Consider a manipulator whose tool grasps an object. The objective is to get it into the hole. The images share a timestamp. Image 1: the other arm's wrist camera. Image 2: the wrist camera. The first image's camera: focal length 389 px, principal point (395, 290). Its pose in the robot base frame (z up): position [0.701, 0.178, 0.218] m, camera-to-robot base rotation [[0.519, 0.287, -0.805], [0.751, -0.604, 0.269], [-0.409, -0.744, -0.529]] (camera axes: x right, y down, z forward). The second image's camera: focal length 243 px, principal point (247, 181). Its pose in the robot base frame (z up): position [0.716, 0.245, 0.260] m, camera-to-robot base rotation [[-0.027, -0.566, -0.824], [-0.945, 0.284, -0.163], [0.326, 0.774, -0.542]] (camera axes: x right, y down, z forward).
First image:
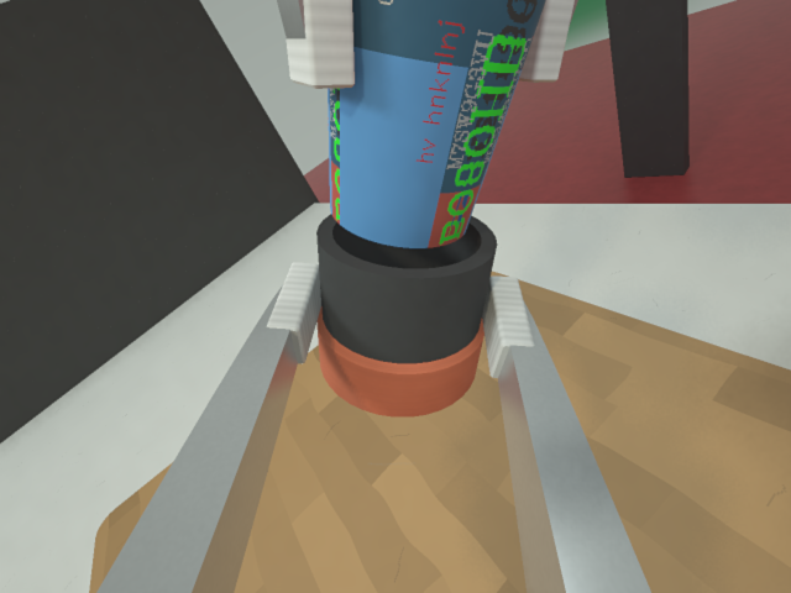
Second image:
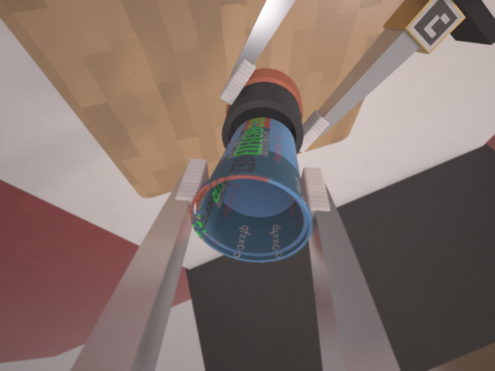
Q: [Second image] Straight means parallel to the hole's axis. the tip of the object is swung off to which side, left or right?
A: right
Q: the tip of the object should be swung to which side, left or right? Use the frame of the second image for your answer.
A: left
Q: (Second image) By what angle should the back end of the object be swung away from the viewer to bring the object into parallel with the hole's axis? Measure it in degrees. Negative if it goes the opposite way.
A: 5
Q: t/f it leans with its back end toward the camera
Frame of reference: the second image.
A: true
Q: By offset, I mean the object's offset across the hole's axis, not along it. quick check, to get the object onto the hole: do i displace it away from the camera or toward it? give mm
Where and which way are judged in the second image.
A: toward the camera, 3 mm
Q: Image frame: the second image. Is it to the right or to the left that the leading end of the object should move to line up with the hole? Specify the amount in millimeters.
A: Left, 1 mm
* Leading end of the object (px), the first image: (399, 212)
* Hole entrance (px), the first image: (406, 231)
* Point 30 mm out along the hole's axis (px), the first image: (417, 85)
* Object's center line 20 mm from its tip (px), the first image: (414, 120)
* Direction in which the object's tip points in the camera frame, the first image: [-0.14, 0.80, 0.59]
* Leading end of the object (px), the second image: (262, 147)
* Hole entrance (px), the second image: (262, 138)
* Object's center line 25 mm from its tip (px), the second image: (257, 176)
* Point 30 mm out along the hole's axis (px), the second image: (259, 178)
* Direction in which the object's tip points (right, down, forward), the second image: [0.14, -0.60, 0.79]
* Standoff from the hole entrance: 4 mm
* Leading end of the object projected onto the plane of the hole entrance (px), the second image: (263, 143)
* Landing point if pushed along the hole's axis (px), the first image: (398, 228)
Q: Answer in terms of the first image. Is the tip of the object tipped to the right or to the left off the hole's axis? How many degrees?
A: Left, 5°
